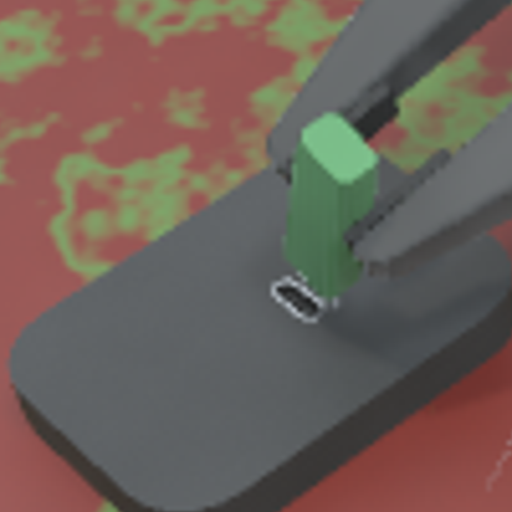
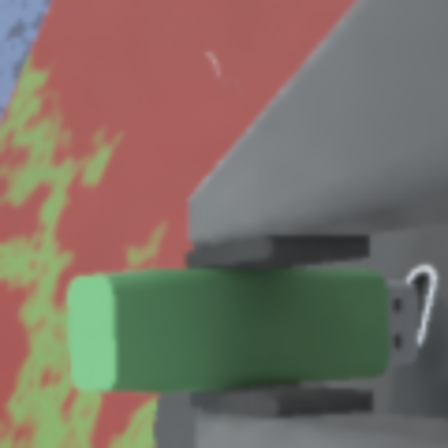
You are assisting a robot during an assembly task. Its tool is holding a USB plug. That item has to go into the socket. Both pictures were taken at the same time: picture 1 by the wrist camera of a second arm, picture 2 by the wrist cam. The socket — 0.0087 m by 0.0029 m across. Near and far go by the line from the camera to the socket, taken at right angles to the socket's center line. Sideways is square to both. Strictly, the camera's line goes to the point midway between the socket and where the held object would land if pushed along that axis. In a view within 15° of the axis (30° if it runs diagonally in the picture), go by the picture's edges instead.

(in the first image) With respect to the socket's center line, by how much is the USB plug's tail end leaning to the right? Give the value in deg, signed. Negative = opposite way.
9
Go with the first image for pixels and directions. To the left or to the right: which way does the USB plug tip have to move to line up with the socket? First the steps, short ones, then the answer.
Tip at (318, 287), socket at (298, 300)
Gap along the axis ≈ 2.8 mm
Pushed straight in, it lands at (322, 300)
Its miss has a component of 22.5 px to the right
Scale that way ≈ 7.02 px/mm
Offset = 22.5 / 7.02 = 3.2 mm
Final answer: Left
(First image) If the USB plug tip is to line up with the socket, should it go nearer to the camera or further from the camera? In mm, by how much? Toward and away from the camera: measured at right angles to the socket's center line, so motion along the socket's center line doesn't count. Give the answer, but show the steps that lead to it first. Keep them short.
The first image: tip at (318, 287), socket at (298, 300)
The second image: tip at (410, 322), socket at (414, 309)
Let g be the gap along the axis, d the offset away from the first image's camera, and s the offset to the right in the first image
s ≈ 3.2 mm
In the first image it looks 1.1 mm out along the axis: 0.7 g + 0.71 d = 1.1
In the second image it looks 1.4 mm across the axis (down is positive): -1.0 d + 0.08 s = 1.4
Solving: g = 2.7 mm, d = -1.1 mm
Final answer: Further, 1.1 mm
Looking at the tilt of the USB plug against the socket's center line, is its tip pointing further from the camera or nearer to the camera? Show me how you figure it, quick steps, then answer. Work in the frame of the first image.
Tip at (318, 287)
30 mm back along its center line: (333, 184)
If it were straight, that would be at (283, 131)
The difference has a component of 50.6 px nearer to the camera
At about 5.14 px/mm, that's 50.6 / 5.14 = 9.8 mm
Its tail end leans asin(9.8 / 30) = 19° that way, so its tip points further from the camera
Final answer: Further
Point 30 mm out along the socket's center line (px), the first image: (262, 146)
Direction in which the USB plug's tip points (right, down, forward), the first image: [-0.16, 0.41, 0.90]
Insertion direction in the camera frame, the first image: [0.08, 0.65, 0.75]
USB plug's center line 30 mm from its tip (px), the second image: (182, 330)
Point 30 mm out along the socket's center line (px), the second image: (214, 192)
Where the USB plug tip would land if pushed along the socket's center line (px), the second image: (426, 332)
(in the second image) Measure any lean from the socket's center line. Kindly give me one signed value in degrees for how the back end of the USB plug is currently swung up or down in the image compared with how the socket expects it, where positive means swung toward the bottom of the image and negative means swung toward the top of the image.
+20°
